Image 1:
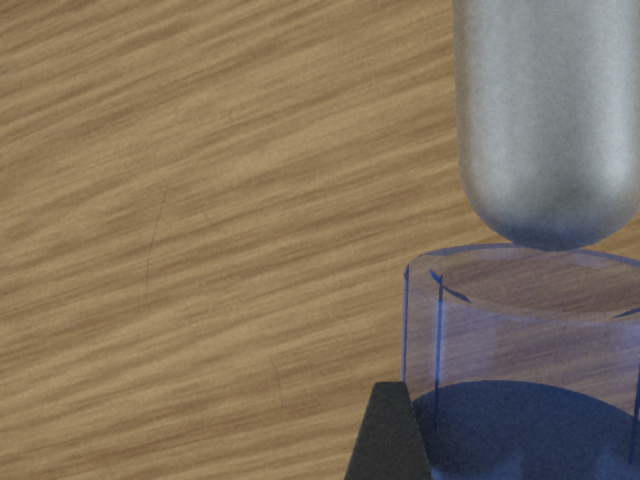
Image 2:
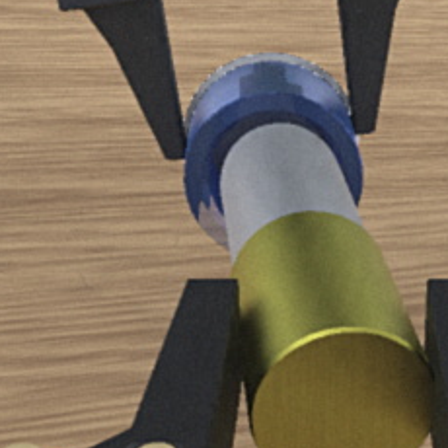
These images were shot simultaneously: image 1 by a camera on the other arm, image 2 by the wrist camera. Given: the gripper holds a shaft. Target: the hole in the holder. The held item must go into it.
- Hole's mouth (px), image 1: (541, 274)
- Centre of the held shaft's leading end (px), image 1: (554, 247)
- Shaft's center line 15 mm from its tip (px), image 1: (554, 136)
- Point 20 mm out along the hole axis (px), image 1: (552, 137)
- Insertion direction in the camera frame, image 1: [0.00, 0.97, 0.23]
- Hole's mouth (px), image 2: (274, 180)
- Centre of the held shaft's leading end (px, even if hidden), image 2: (274, 163)
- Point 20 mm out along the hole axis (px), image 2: (276, 214)
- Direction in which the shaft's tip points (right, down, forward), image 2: [-0.15, -0.48, 0.86]
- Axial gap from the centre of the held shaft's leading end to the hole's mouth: 0.006 m
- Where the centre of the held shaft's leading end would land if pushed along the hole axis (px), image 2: (274, 154)
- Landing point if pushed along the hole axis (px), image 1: (551, 287)

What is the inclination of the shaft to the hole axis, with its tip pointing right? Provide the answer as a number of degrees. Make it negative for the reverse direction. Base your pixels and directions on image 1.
5

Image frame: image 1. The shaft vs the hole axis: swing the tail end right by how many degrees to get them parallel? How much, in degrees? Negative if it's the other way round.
5

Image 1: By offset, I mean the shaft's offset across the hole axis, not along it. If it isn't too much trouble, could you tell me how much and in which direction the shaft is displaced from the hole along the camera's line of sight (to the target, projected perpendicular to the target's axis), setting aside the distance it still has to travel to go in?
6 mm toward the camera

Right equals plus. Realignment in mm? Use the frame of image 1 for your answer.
-1 mm

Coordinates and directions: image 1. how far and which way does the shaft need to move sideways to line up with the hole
1 mm left

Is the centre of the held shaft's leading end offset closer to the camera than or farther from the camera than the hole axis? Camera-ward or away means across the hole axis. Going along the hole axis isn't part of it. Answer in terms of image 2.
Closer
